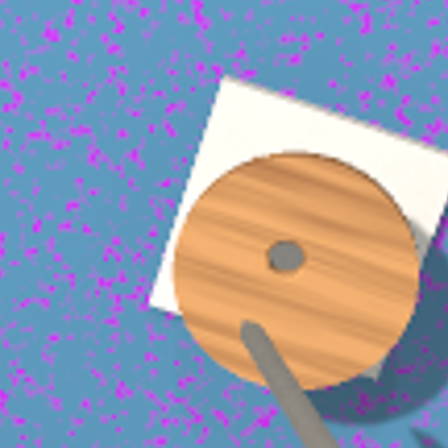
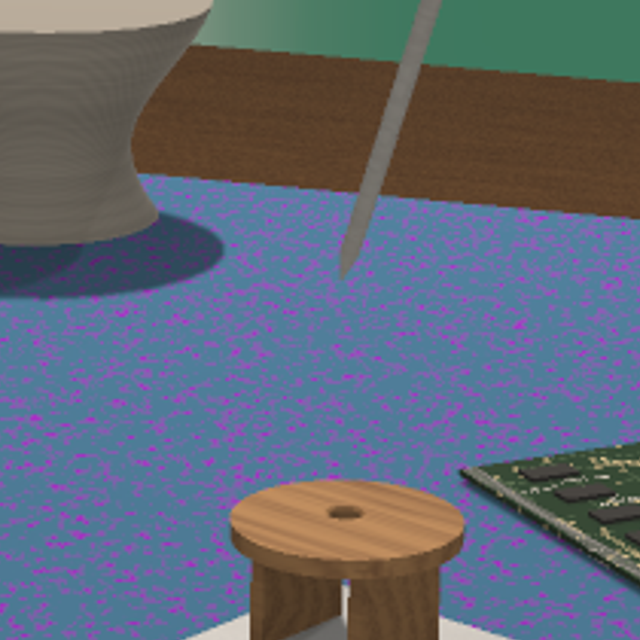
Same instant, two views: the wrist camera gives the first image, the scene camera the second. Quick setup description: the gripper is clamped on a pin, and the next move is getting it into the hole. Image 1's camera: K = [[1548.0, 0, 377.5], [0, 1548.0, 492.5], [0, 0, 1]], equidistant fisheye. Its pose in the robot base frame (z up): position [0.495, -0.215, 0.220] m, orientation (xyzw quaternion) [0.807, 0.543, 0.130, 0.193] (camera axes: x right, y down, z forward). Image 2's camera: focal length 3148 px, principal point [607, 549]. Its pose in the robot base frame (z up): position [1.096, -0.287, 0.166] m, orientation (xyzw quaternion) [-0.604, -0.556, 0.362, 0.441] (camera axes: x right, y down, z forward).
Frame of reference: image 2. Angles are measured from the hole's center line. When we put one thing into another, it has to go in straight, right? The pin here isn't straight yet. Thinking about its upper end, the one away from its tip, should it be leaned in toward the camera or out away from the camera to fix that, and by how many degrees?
Out away from the camera, 4.7 degrees.
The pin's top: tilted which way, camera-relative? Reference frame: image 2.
Toward the camera.
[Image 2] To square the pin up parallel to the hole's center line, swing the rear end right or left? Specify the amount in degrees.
left, 15.5°
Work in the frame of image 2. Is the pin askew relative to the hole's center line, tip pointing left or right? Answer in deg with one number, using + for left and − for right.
15.5
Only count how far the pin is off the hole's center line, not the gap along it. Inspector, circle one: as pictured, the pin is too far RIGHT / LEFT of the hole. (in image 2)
Left
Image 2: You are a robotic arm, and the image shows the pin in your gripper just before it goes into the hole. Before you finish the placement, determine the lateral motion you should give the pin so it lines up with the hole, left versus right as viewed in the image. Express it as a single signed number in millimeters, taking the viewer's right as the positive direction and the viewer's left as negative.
+1.8 mm
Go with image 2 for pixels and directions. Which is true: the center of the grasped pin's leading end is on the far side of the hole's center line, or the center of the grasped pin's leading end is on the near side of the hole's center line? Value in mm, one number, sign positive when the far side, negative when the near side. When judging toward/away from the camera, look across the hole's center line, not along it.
5.6
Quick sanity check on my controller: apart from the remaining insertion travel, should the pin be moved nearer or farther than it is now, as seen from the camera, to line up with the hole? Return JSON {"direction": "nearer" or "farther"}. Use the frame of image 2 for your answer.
{"direction": "nearer"}
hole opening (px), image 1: [286, 260]
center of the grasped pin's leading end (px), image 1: [244, 321]
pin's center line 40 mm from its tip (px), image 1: [312, 430]
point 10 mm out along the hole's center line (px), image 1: [282, 280]
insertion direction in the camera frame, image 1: [0.00, -0.45, 0.89]
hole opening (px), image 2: [345, 512]
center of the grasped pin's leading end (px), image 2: [340, 280]
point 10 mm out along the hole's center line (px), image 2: [346, 459]
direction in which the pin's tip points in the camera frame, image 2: [-0.32, 0.86, 0.38]
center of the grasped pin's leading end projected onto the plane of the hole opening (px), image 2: [335, 501]
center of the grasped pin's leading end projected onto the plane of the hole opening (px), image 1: [264, 234]
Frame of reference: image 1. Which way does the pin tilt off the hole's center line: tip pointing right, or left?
left
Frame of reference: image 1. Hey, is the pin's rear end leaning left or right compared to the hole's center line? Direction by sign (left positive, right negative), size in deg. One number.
-15.6
